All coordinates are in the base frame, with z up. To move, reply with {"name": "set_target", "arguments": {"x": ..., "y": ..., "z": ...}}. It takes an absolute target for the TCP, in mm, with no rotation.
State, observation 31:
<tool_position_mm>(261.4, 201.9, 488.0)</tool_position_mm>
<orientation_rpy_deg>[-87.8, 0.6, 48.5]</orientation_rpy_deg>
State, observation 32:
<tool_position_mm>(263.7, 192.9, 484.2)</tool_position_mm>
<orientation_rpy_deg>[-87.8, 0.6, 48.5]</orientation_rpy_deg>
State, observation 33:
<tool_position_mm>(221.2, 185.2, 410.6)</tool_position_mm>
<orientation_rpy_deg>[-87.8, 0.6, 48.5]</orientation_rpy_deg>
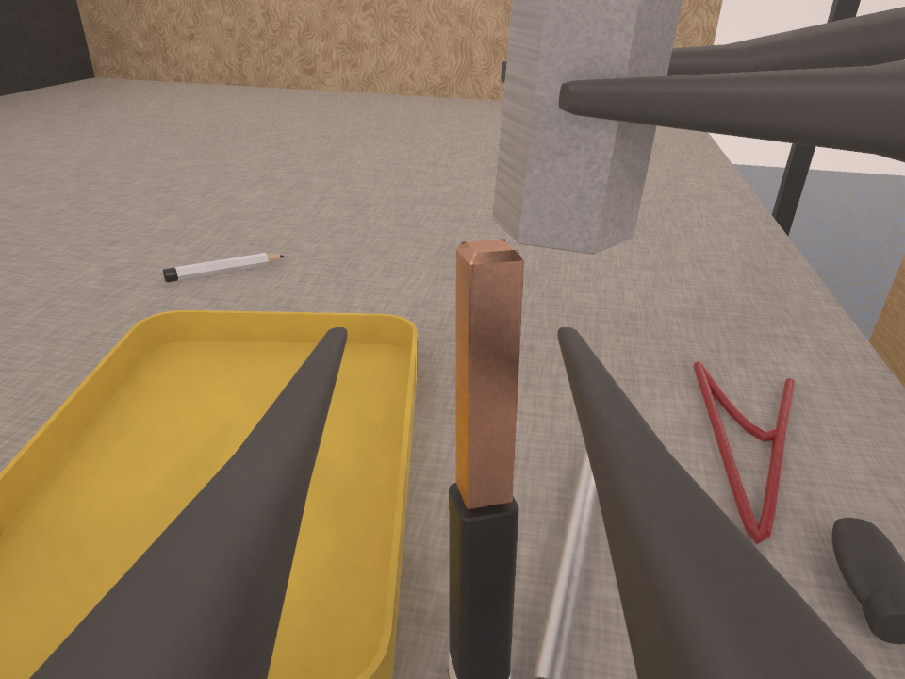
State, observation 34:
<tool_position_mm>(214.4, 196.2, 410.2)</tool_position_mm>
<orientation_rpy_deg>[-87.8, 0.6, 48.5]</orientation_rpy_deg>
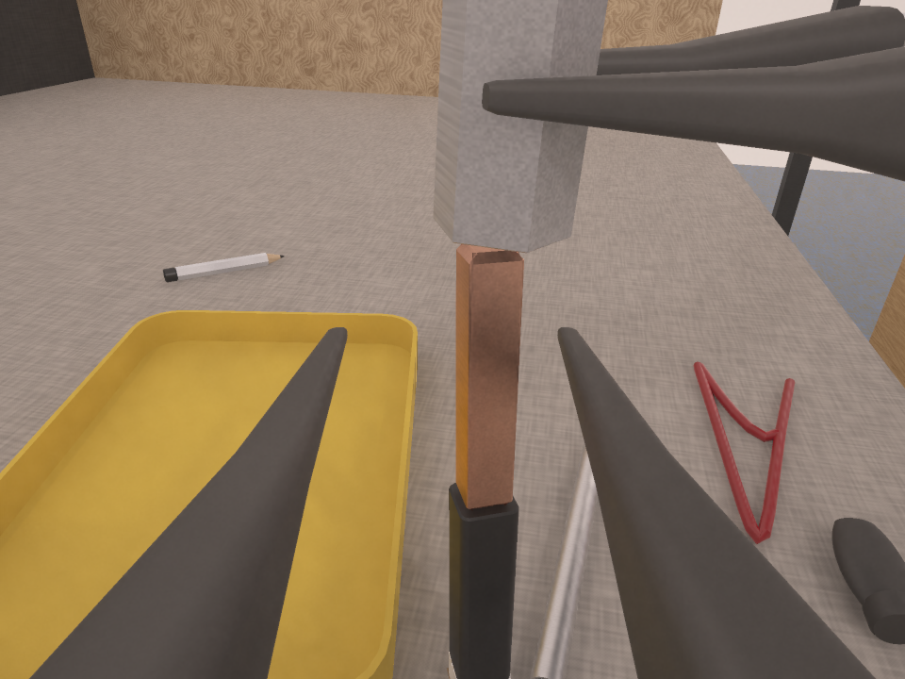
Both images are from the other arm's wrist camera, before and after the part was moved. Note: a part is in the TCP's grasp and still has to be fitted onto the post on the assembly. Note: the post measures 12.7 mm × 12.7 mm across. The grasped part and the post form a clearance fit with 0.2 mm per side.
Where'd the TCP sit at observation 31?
(261.4, 201.9, 488.0)
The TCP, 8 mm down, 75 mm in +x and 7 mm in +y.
{"name": "set_target", "arguments": {"x": 289.4, "y": 203.2, "z": 402.2}}
